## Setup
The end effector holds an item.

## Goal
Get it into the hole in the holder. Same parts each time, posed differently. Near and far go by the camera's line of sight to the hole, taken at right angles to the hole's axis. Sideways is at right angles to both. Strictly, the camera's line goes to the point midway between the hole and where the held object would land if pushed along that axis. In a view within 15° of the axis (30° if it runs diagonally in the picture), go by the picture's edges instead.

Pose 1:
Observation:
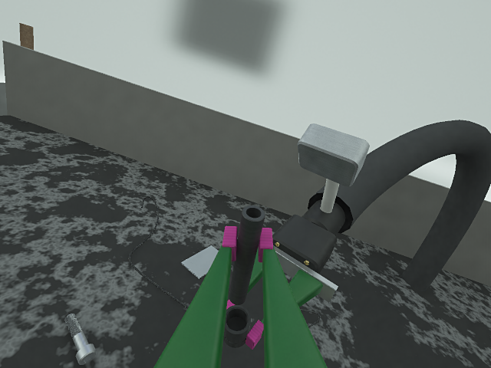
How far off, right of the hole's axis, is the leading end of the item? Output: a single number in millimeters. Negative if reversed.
-1.1

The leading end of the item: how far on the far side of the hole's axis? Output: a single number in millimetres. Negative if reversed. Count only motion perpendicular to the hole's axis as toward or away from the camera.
+5.2
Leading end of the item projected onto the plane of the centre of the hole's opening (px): [236, 311]

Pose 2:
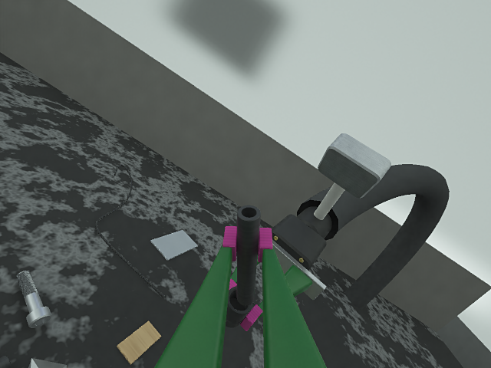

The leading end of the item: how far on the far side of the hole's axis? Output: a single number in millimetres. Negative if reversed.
-4.1
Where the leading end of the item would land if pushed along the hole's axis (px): [239, 305]

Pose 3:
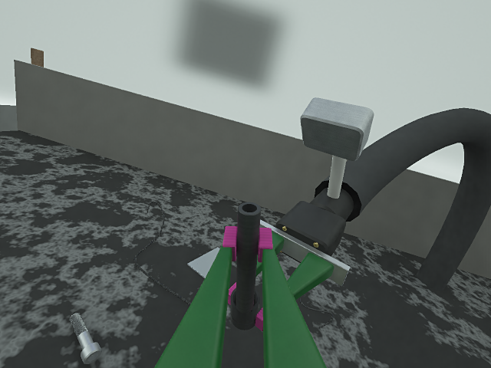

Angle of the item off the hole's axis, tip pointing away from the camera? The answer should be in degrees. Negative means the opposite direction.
-3

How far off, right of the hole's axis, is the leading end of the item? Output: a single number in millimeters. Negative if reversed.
-0.1

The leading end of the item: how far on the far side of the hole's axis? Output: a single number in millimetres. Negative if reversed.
-5.9
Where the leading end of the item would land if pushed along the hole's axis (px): [244, 305]

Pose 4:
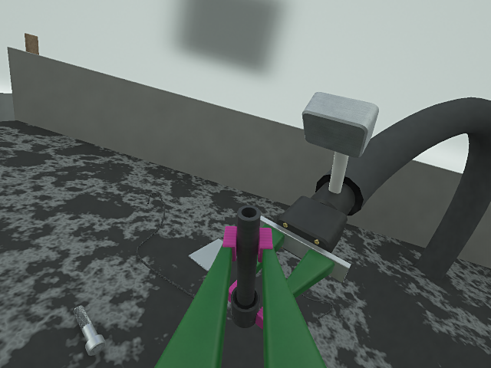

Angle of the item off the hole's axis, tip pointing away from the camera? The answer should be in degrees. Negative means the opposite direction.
0

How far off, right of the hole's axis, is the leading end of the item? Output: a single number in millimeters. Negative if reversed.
0.0

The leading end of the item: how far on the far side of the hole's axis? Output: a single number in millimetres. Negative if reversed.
0.0
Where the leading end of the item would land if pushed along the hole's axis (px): [245, 297]

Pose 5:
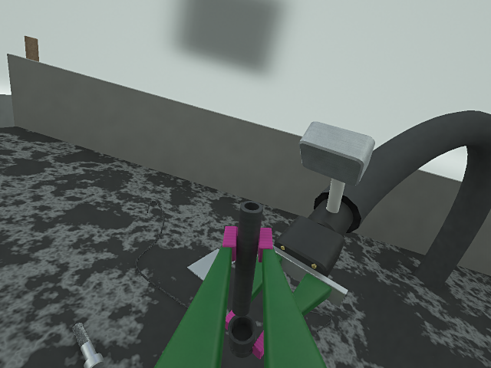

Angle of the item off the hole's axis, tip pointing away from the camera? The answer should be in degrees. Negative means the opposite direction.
-9

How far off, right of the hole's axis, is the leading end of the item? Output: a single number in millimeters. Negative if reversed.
-1.6

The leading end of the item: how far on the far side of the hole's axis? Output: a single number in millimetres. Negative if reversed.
+3.1
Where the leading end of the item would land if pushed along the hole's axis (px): [240, 323]

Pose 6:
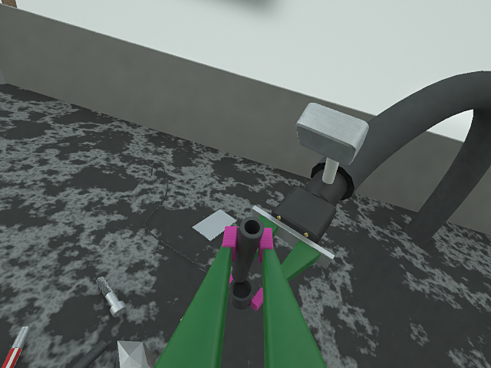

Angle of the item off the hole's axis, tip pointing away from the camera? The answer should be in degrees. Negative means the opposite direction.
+7

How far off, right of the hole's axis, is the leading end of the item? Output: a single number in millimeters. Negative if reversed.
-1.6

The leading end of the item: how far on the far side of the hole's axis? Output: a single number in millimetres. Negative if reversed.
+0.7
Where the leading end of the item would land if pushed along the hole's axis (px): [239, 287]

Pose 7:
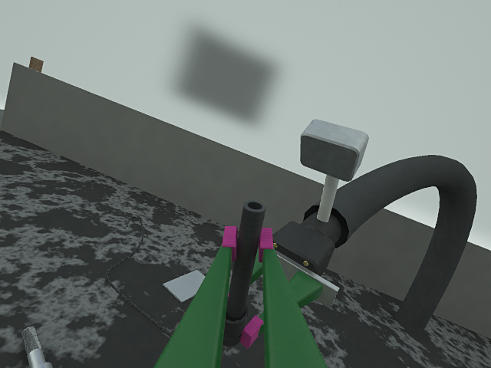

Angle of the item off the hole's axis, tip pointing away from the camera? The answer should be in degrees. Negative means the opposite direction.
0

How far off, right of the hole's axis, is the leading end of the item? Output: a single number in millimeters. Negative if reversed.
+1.7
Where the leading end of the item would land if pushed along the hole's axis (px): [235, 309]

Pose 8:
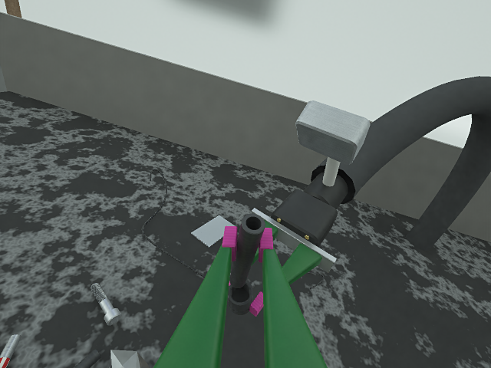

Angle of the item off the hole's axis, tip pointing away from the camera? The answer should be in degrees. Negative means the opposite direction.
+5

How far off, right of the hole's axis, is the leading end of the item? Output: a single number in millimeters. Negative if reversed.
-2.3

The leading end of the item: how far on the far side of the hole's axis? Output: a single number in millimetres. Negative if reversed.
+0.6
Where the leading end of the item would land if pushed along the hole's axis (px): [237, 291]
